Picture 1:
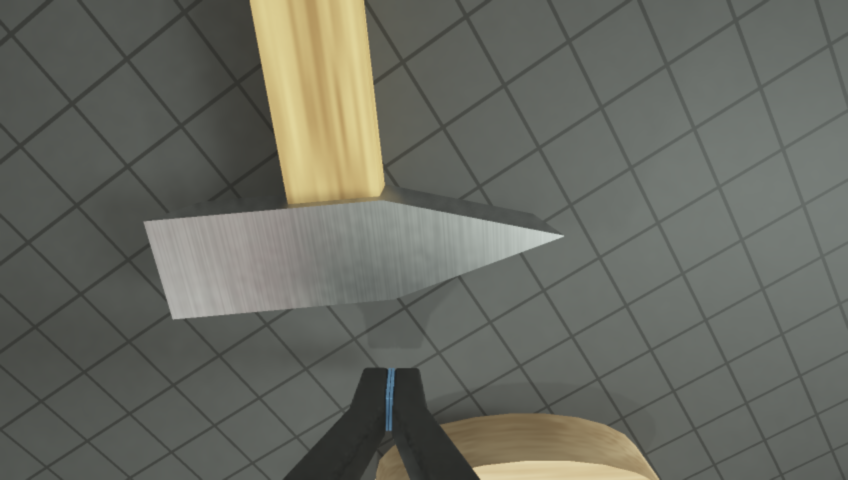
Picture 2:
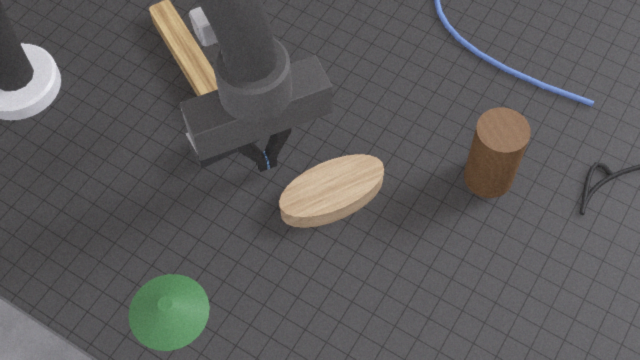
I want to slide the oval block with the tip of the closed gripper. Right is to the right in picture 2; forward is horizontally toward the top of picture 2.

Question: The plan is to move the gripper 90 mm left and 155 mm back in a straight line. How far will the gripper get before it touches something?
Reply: About 148 mm
